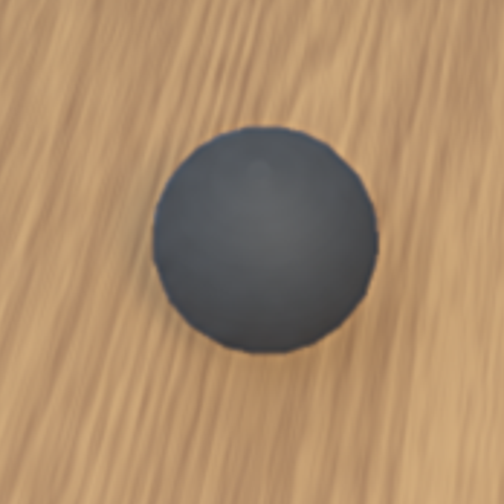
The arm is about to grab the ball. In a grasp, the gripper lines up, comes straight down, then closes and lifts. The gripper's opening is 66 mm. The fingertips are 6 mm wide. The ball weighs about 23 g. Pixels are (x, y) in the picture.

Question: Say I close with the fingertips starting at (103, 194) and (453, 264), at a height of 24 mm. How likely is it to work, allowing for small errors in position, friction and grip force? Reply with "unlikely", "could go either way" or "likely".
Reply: likely
